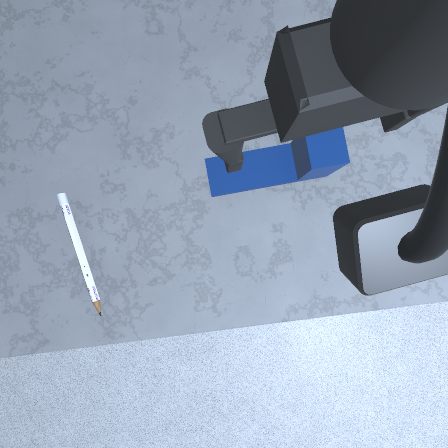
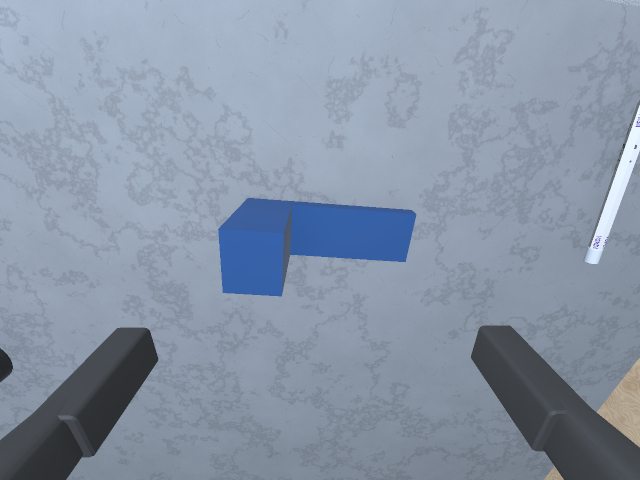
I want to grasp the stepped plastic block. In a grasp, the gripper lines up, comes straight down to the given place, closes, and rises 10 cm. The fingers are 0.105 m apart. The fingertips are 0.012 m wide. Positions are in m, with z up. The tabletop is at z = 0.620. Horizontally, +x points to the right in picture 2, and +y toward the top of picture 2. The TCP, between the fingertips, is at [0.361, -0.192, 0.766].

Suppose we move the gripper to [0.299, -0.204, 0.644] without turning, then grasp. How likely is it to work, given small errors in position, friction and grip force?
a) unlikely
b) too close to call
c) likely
c

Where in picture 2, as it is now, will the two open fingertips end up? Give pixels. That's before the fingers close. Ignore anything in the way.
[164, 237] and [303, 237]

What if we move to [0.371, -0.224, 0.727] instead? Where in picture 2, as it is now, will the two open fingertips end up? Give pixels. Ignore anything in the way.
[232, 336] and [438, 335]

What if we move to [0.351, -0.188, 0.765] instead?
[120, 333] and [443, 331]

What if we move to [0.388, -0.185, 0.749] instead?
[247, 296] and [524, 295]

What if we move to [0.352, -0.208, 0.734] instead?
[180, 320] and [409, 319]

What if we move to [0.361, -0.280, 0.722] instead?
[229, 403] and [403, 401]

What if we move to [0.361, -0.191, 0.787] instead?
[107, 405] and [520, 401]

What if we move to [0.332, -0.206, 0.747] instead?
[115, 337] and [371, 336]

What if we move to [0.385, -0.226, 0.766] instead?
[241, 412] and [517, 409]
